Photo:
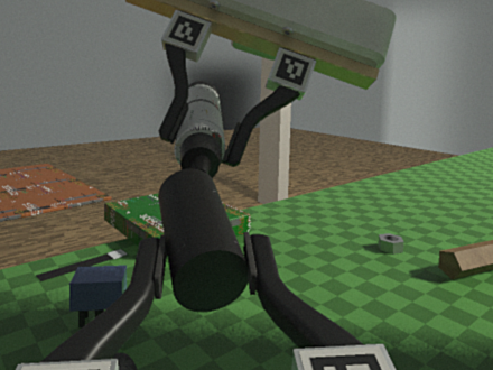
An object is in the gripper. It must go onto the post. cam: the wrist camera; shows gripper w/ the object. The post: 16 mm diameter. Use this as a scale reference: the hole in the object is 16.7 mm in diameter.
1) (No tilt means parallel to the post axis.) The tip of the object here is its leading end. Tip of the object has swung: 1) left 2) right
1
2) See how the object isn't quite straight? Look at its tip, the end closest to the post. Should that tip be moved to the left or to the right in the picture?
Right
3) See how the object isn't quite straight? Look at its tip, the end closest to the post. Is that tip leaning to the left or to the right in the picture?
Left
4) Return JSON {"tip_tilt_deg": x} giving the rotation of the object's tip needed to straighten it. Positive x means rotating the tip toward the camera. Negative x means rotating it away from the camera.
{"tip_tilt_deg": -4}
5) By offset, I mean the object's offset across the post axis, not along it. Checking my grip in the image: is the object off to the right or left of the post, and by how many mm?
Left, 4 mm
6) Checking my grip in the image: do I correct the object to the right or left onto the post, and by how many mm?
Right, 4 mm
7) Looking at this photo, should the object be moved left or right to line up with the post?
It should be moved right.
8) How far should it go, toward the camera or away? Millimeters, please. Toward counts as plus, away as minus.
+3 mm
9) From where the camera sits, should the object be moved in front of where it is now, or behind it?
in front
